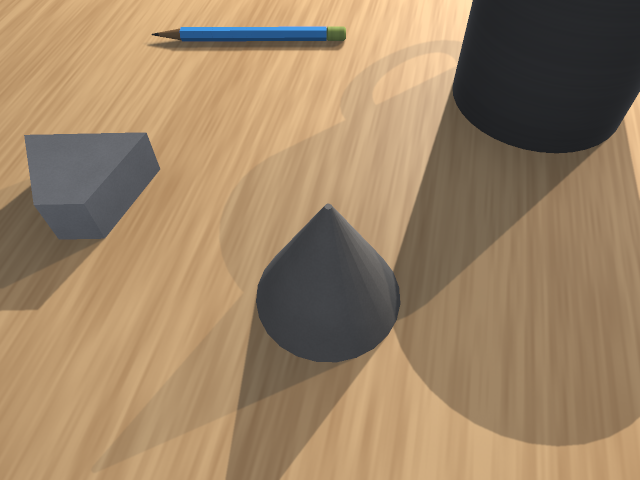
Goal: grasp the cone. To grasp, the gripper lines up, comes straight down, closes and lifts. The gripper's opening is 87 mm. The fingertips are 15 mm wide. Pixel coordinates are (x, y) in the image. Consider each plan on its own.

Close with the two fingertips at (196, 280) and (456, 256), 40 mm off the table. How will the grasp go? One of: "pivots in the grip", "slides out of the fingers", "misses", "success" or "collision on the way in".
slides out of the fingers

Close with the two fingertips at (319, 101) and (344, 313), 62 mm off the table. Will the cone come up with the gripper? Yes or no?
No
